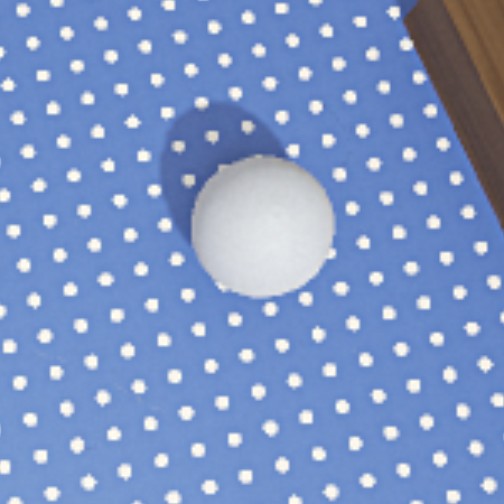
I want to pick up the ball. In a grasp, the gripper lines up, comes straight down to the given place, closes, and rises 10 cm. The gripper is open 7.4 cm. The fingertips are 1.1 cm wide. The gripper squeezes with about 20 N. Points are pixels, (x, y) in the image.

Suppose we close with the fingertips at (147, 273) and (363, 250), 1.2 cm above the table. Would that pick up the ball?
Yes.
